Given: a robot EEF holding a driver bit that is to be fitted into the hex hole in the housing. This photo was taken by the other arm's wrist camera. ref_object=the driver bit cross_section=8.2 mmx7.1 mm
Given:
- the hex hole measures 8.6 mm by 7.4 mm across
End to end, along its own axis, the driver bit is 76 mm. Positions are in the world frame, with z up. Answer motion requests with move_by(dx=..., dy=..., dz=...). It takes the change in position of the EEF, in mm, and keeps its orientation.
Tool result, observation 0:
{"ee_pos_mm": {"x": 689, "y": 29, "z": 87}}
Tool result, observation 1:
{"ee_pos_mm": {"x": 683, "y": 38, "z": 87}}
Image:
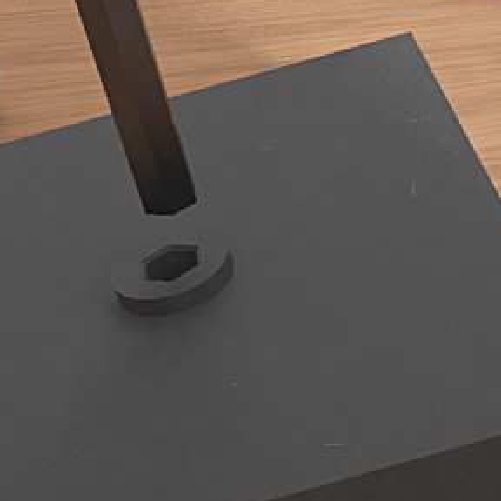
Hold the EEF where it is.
move_by(dx=0, dy=0, dz=0)
